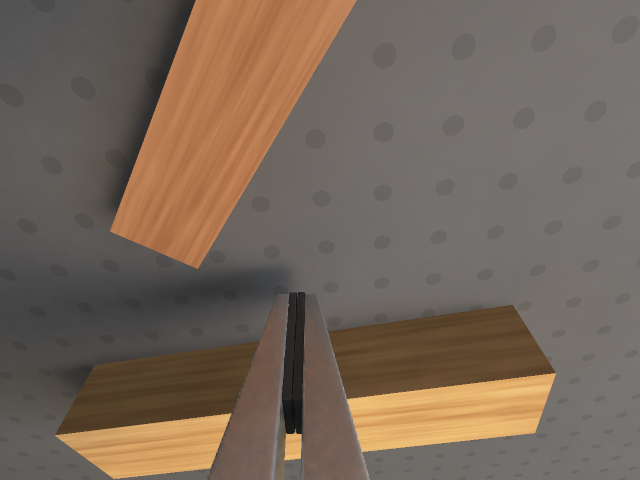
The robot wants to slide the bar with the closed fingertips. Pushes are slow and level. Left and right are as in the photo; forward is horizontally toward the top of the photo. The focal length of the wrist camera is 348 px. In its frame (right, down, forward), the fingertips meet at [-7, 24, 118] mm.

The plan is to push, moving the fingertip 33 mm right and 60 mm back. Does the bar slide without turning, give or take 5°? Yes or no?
No

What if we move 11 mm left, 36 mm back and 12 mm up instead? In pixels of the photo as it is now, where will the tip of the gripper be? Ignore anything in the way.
[270, 402]

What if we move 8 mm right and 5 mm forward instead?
[322, 299]
